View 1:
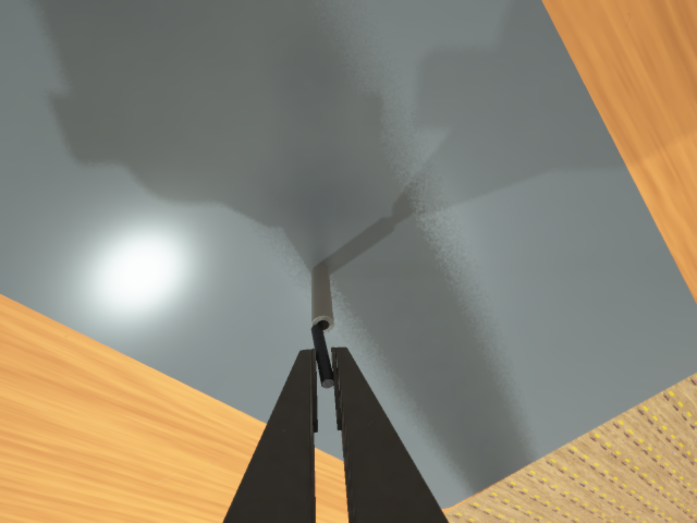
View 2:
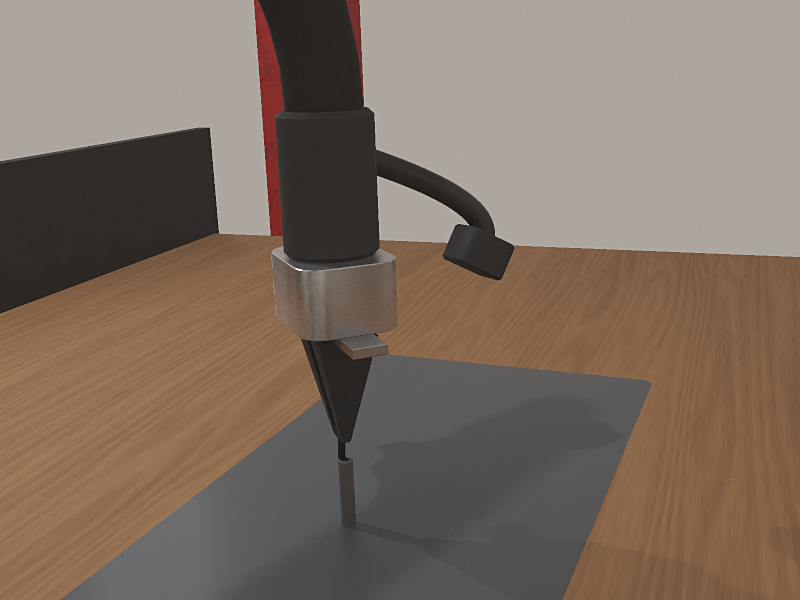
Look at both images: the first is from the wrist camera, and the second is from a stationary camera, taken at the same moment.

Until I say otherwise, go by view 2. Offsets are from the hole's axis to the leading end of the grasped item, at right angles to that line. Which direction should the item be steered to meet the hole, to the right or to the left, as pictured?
It should be steered to the right.
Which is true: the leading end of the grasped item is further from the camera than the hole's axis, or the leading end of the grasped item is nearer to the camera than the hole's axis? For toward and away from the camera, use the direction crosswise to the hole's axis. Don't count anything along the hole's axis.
further
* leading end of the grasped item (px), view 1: [316, 328]
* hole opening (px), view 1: [323, 325]
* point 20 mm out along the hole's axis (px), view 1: [324, 361]
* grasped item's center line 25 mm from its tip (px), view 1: [326, 376]
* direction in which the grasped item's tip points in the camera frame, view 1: [-0.20, -0.48, 0.85]
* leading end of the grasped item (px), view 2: [341, 457]
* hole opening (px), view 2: [345, 459]
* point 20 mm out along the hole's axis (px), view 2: [343, 428]
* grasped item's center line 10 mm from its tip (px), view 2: [341, 443]
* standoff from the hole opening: 0 mm
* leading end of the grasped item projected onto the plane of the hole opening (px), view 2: [341, 458]
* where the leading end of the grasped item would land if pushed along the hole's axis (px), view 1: [316, 328]
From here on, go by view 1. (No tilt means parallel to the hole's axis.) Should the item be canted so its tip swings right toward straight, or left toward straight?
Right
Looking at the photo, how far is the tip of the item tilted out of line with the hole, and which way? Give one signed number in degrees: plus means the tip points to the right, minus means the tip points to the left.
-7°
